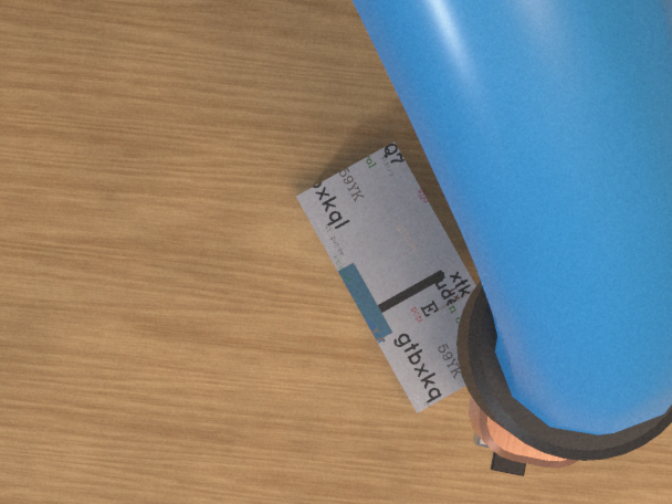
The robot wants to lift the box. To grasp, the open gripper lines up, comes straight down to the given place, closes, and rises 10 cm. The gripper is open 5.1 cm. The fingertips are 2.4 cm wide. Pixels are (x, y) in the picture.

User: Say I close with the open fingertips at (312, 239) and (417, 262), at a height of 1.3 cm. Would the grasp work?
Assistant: No.
